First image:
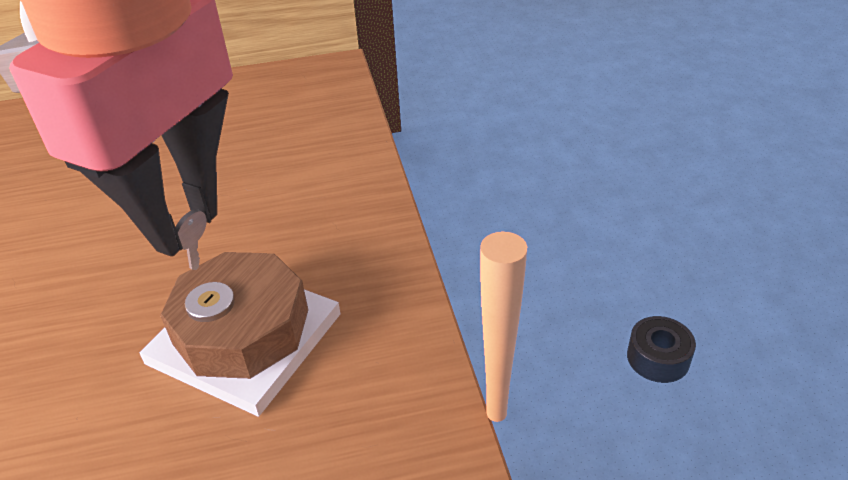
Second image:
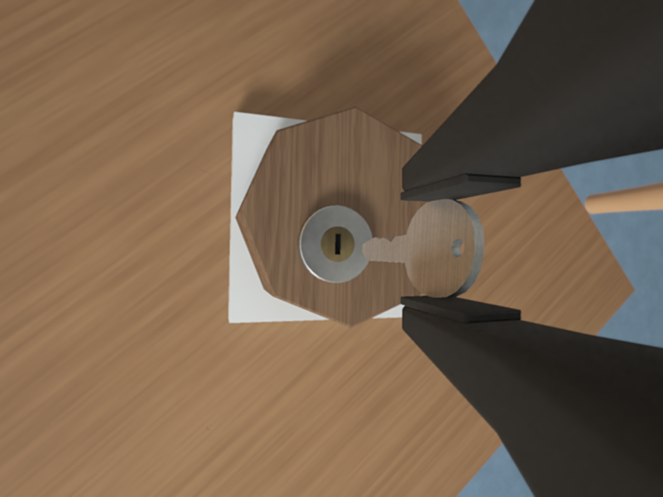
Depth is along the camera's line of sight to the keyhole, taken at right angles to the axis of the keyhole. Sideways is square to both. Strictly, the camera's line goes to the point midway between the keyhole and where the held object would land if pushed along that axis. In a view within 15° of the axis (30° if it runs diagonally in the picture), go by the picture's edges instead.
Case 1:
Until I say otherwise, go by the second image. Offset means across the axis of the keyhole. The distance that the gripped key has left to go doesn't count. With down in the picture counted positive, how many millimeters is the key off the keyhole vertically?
1.6 mm

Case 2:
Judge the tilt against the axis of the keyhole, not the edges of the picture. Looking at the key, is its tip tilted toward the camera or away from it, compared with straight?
toward

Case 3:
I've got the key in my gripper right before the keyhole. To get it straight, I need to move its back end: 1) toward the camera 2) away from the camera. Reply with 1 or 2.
1

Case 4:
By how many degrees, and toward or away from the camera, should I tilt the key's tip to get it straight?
11 degrees, away from the camera.
